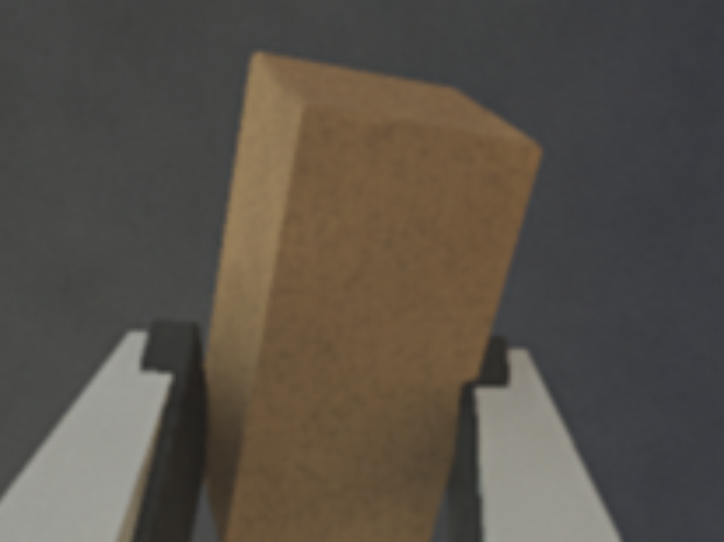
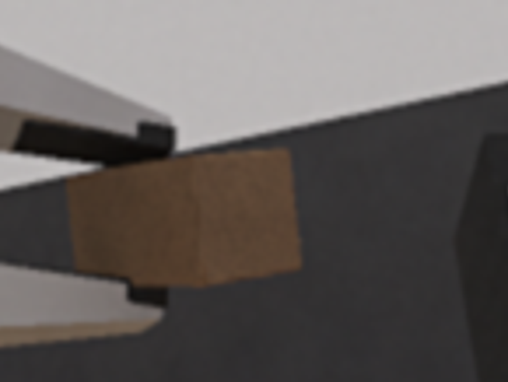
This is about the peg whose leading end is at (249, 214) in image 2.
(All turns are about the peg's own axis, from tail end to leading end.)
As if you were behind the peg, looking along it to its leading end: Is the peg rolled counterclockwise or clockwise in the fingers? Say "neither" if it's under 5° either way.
clockwise

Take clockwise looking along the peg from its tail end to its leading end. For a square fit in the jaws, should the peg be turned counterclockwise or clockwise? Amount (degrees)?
counterclockwise, 17.8°
